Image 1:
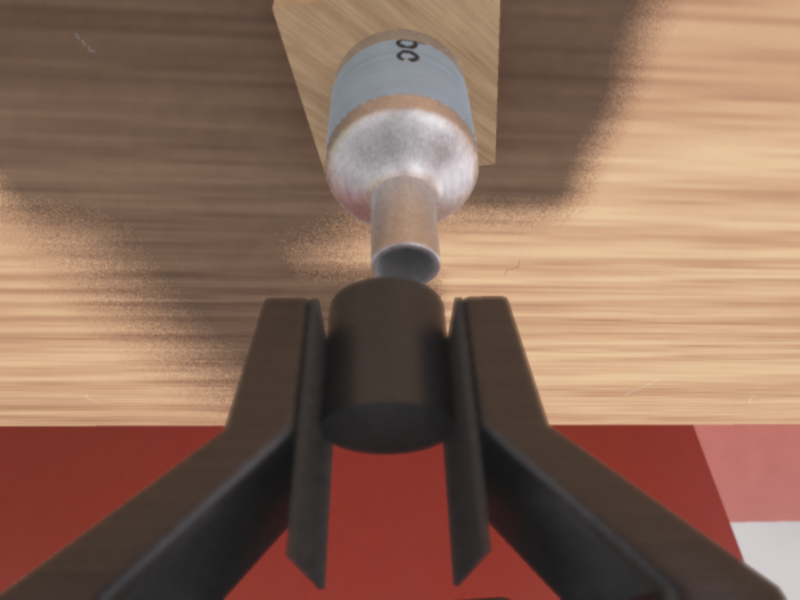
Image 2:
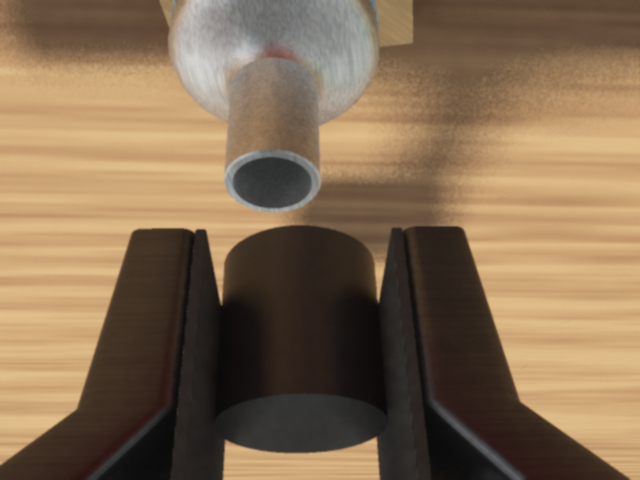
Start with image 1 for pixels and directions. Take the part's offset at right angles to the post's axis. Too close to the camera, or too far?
Too close.
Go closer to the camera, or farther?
Farther.
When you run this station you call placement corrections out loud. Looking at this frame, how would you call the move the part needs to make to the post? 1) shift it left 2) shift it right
2
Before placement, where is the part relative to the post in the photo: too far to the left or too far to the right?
It's too far to the left.
